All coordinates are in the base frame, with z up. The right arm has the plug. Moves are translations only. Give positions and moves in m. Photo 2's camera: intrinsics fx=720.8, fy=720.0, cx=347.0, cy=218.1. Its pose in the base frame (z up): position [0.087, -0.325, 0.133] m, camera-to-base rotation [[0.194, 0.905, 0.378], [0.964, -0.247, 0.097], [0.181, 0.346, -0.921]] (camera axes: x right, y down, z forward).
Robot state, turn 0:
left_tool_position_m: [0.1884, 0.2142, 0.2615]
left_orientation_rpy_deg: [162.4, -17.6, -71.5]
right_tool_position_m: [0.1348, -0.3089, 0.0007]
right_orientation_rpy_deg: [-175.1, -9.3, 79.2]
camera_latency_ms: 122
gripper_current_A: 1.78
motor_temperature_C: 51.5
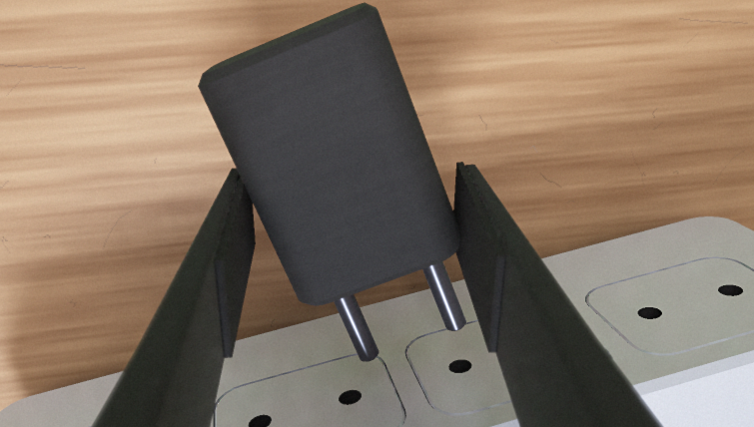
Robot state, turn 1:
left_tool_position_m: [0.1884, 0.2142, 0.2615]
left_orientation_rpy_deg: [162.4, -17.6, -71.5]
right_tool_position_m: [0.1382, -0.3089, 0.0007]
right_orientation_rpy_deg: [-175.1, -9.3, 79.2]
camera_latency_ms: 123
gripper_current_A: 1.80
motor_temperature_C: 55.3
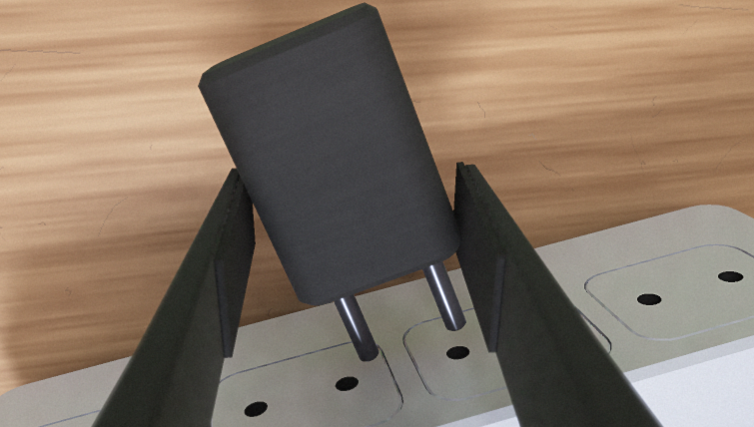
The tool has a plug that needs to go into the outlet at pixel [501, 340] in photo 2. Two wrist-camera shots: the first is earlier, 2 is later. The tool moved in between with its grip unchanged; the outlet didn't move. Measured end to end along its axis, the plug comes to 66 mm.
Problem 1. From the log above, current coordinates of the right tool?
[0.1382, -0.3089, 0.0007]

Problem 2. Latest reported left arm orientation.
[162.4, -17.6, -71.5]

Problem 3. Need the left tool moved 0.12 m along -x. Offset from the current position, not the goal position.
[-0.1200, 0.0000, 0.0000]
